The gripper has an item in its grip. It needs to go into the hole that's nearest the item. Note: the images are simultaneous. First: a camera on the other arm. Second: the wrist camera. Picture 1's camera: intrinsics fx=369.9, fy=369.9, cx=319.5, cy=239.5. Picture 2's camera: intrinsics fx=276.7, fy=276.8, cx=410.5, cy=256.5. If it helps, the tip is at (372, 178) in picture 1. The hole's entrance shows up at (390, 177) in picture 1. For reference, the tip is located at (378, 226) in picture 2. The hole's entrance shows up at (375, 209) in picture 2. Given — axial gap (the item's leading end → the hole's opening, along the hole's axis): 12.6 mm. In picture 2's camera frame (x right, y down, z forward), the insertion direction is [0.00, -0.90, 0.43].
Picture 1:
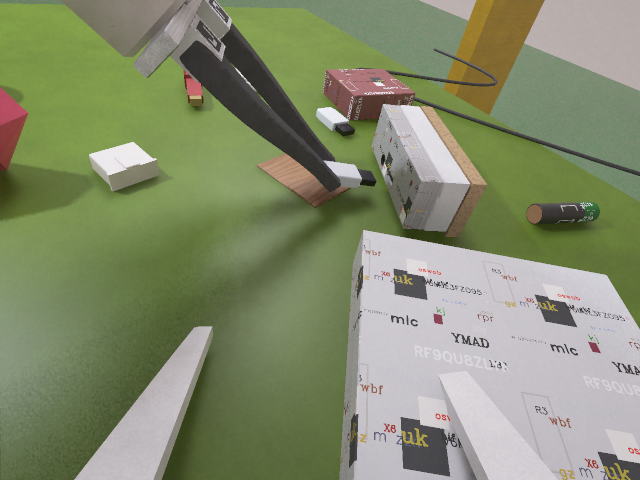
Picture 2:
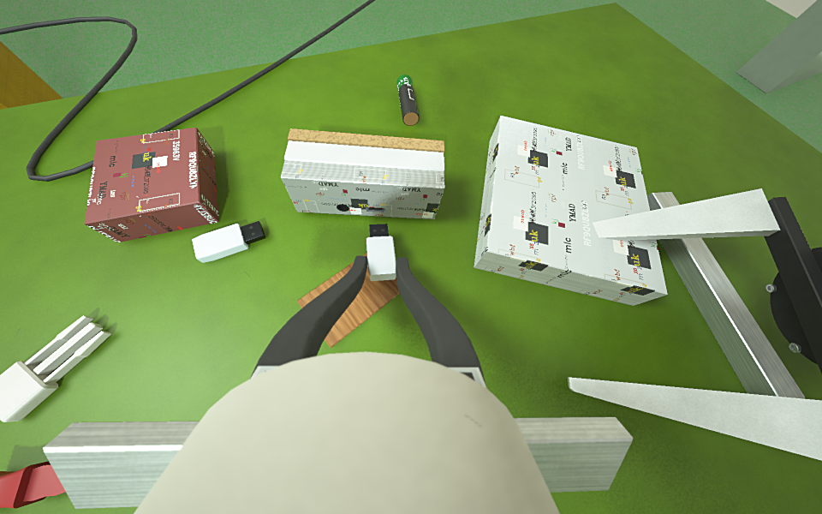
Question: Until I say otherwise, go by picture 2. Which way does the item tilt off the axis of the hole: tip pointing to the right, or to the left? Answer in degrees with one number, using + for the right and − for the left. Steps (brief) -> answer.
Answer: Tip at (378, 226)
30 mm back along its center line: (381, 263)
If it were straight, that would be at (375, 267)
The difference has a component of 5.7 px to the right
At about 1.64 px/mm, that's 5.7 / 1.64 = 3.5 mm
Its back end leans asin(3.5 / 30) = 7° that way, so its tip points to the left
=> -7
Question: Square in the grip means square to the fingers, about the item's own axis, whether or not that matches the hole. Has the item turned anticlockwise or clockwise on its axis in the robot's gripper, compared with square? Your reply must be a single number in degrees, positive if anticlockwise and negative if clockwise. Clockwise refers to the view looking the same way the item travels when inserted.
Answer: 1
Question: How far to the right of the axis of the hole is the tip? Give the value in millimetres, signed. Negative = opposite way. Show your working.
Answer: Tip at (378, 226), hole at (375, 209)
Gap along the axis ≈ 12.6 mm
Pushed straight in, it lands at (379, 210)
Its miss has a component of 3.9 px to the right
Scale that way ≈ 1.47 px/mm
Offset = 3.9 / 1.47 = 2.7 mm
=> 2.7
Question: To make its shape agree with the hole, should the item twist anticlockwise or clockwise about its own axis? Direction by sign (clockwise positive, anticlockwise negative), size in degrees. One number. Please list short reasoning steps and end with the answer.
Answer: Across its tip, its midline runs from (369, 226) to (387, 225)
Matched to the hole, that would run from (369, 226) to (387, 225)
So it's rolled about 0°
=> 0
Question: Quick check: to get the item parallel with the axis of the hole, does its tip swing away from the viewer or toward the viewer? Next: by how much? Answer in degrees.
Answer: toward, 9°
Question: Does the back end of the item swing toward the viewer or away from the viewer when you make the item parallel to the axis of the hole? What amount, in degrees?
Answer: away, 9°
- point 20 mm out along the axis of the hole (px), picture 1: (361, 175)
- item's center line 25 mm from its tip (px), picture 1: (338, 174)
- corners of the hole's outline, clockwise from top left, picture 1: (388, 168), (393, 179), (391, 186), (386, 175)
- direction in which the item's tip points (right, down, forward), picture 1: [0.93, 0.06, 0.36]
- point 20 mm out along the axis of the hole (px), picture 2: (373, 235)
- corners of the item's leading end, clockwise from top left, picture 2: (369, 224), (387, 223), (387, 227), (369, 228)
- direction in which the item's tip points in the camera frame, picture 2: [-0.14, -0.83, 0.54]
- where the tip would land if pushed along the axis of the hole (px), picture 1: (390, 179)
